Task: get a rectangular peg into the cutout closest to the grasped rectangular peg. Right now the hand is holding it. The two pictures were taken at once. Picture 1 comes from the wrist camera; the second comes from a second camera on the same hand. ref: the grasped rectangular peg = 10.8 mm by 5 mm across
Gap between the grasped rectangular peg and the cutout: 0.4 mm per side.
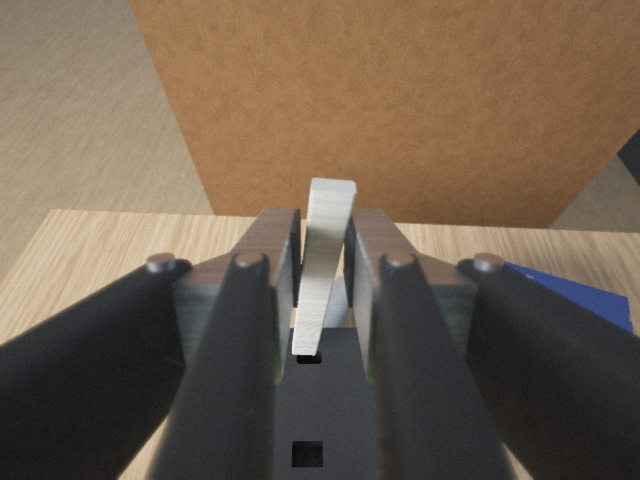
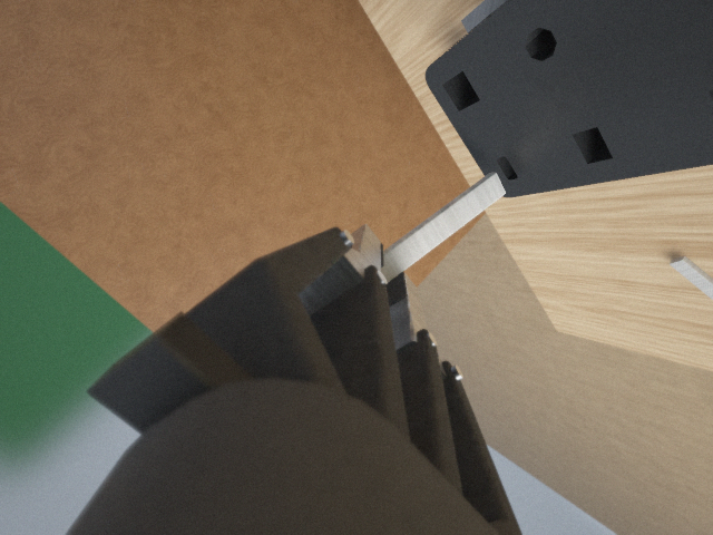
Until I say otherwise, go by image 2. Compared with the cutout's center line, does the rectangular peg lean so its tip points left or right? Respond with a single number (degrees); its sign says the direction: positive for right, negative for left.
9
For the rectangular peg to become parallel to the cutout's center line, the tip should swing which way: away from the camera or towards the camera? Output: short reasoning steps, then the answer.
Tip at (497, 183)
50 mm back along its center line: (407, 250)
If it were straight, that would be at (422, 262)
The difference has a component of 3.1 px away from the camera
At about 0.98 px/mm, that's 3.1 / 0.98 = 3.2 mm
Its tail end leans asin(3.2 / 50) = 4° that way, so its tip points towards the camera
So: away
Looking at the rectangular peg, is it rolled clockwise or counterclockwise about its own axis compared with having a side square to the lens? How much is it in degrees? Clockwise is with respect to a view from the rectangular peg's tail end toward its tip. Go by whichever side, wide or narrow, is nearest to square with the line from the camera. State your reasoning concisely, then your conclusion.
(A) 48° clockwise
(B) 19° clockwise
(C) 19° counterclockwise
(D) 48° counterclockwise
Across its tip, its midline runs from (491, 172) to (502, 194)
Square to the camera, that would run from (489, 173) to (505, 193)
So it's rolled about 19° clockwise
So: B
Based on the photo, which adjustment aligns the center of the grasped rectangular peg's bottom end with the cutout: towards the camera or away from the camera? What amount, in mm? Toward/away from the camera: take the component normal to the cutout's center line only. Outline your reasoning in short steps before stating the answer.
Image 2: tip at (497, 183), cutout at (506, 168)
Image 1: tip at (304, 349), cutout at (309, 357)
Let g be the gap along the axis, d the offset away from image 2's camera, and s the offset to the right in image 2
s ≈ 1.4 mm
In image 2 it looks 6.8 mm out along the axis: 0.76 g + 0.65 d = 6.8
In image 1 it looks 3.5 mm out along the axis: 0.28 g + 0.91 d - 0.31 s = 3.5
Solving: g = 7.1 mm, d = 2.1 mm
So: towards, 2.1 mm
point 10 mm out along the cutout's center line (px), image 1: (308, 350)
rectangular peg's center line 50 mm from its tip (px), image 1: (315, 284)
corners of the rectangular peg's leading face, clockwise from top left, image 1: (292, 343), (316, 344), (316, 355), (291, 354)
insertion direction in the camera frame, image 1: [0.00, 0.58, 0.81]
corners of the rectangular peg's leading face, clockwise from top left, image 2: (488, 173), (495, 171), (506, 193), (498, 194)
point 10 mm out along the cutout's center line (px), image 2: (493, 183)
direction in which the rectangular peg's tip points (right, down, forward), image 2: [0.79, -0.58, 0.18]
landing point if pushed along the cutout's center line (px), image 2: (506, 173)
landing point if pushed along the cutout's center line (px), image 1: (304, 354)
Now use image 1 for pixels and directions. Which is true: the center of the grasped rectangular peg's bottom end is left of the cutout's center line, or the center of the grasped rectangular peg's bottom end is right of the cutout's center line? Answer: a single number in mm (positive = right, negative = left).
-1.9
